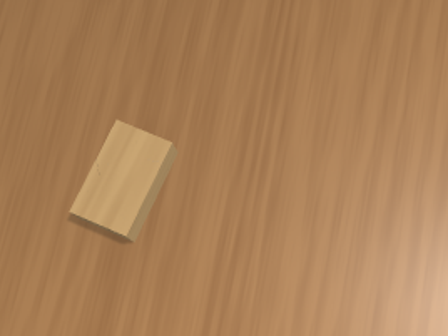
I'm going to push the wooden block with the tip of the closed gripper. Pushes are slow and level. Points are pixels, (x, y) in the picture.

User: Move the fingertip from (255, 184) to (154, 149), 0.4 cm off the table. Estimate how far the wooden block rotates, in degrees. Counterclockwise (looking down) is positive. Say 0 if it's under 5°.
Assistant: 36

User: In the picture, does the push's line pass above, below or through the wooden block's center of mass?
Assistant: Above it

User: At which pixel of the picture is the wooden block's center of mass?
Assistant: (125, 181)

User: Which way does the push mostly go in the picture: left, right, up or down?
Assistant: left
